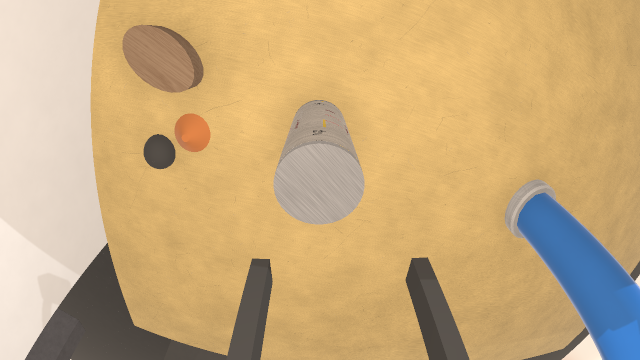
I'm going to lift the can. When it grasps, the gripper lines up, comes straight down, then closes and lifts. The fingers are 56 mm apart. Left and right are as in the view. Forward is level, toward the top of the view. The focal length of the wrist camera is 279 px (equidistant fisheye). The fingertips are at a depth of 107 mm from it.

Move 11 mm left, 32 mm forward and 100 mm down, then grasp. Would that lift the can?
No

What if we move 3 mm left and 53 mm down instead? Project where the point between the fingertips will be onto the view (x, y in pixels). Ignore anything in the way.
(328, 202)

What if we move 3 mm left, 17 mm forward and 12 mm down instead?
(333, 219)

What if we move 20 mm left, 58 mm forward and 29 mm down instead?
(291, 106)

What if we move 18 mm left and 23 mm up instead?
(291, 318)

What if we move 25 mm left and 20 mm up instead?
(273, 309)

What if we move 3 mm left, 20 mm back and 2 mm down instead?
(331, 298)

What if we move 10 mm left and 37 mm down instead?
(316, 219)
